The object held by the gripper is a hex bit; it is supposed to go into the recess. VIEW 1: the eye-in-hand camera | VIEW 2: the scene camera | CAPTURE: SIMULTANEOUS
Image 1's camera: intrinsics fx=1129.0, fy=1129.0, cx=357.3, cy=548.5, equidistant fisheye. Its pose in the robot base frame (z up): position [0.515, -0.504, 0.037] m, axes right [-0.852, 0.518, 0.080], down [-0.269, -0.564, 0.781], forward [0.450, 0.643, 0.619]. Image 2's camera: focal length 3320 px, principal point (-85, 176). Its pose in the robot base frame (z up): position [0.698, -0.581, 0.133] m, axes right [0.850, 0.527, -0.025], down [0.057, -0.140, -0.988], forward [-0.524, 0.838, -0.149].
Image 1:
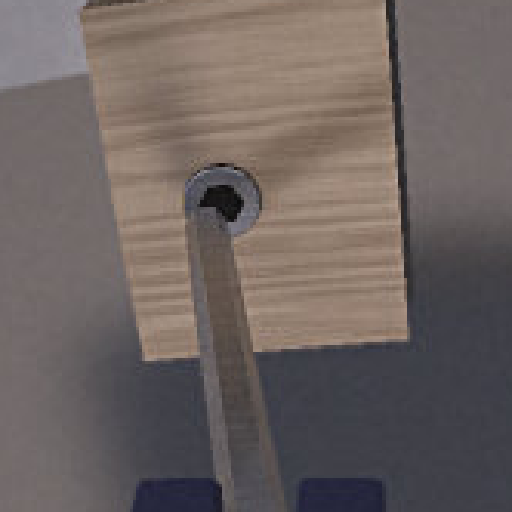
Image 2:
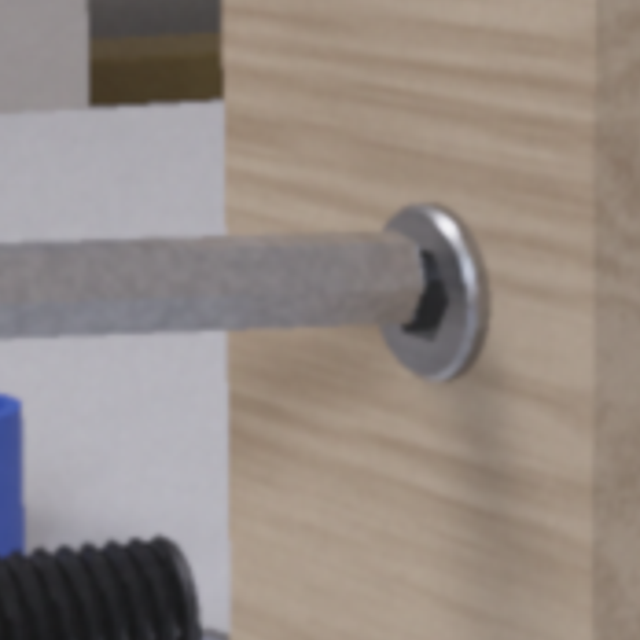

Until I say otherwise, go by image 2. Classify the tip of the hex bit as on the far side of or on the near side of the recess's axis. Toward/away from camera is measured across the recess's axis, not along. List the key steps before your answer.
Image 2: tip at (406, 276), recess at (418, 293)
Image 1: tip at (205, 222), recess at (221, 204)
Let g be the gap along the axis, d the offset away from image 2's camera, and s the offset downward in image 2
s ≈ -1.1 mm
In image 2 it looks 0.6 mm out along the axis: 0.82 g + 0.57 d = 0.6
In image 1 it looks -1.3 mm across the axis (right is positive): 0.81 d - 0.59 s = -1.3
Solving: g = 2.4 mm, d = -2.4 mm
=> near side

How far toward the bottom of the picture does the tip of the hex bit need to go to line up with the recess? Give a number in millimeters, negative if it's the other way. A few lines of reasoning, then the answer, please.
Tip at (406, 276), recess at (418, 293)
Gap along the axis ≈ 2.4 mm
Pushed straight in, it lands at (438, 272)
Its miss has a component of 17.9 px toward the top of the picture
Scale that way ≈ 15.75 px/mm
Offset = 17.9 / 15.75 = 1.1 mm
=> 1.1

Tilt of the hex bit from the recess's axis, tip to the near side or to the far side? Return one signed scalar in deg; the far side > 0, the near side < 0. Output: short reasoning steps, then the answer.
If it were straight, the hex bit would be seen about 55° from end-on
It's seen about 65° from end-on
Its back end leans 65 - 55 = 10° to the far side, so its tip points to the near side
=> -10

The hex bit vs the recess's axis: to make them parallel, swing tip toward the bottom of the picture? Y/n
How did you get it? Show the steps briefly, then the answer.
Tip at (406, 276)
20 mm back along its center line: (108, 287)
If it were straight, that would be at (132, 311)
The difference has a component of 27.2 px toward the top of the picture
At about 16.48 px/mm, that's 27.2 / 16.48 = 1.7 mm
Its back end leans asin(1.7 / 20) = 5° that way, so its tip points toward the bottom of the picture
=> no
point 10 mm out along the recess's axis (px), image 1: (213, 230)
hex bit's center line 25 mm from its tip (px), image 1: (218, 302)
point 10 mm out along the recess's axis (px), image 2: (286, 310)
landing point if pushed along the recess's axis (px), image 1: (207, 216)
